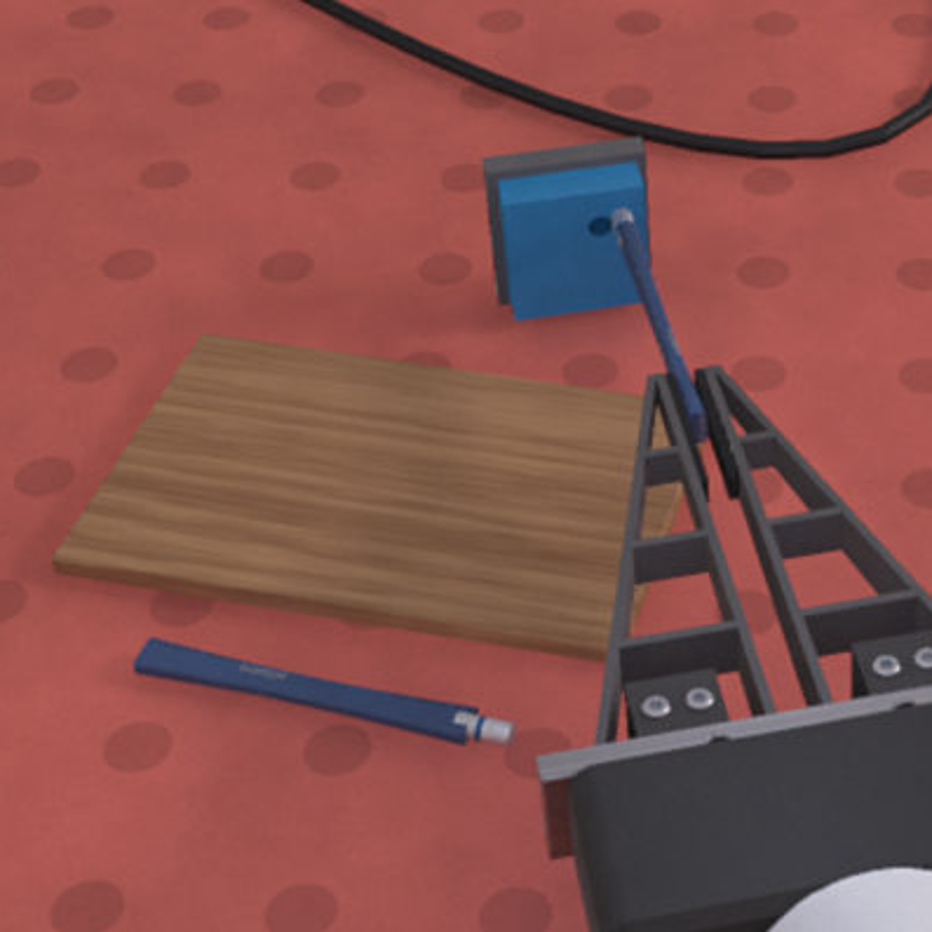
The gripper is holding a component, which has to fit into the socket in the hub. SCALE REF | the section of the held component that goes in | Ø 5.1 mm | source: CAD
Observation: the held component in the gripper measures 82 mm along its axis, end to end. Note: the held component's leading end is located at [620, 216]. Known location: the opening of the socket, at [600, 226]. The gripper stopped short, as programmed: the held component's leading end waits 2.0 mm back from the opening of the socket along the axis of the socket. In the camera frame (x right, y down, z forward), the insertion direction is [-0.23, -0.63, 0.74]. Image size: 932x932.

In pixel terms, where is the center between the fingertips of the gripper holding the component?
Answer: [683, 382]

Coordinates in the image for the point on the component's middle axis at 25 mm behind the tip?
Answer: [642, 276]

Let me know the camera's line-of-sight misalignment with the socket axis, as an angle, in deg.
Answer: 36

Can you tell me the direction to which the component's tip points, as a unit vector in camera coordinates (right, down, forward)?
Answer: [-0.25, -0.62, 0.75]

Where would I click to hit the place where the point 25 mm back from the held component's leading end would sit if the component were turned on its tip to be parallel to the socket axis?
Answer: [640, 277]

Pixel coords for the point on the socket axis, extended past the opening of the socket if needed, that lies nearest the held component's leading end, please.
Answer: [601, 231]

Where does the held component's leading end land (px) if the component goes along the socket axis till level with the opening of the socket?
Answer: [619, 211]

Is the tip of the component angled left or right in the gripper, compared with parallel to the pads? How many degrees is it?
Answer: 1 deg left

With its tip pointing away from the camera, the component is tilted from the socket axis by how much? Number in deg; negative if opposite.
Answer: 1

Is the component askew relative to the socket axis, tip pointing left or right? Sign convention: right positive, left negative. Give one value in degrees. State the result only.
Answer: -1

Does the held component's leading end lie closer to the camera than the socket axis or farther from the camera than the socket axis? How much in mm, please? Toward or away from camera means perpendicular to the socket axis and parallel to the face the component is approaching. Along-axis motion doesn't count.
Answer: 2.7 mm closer
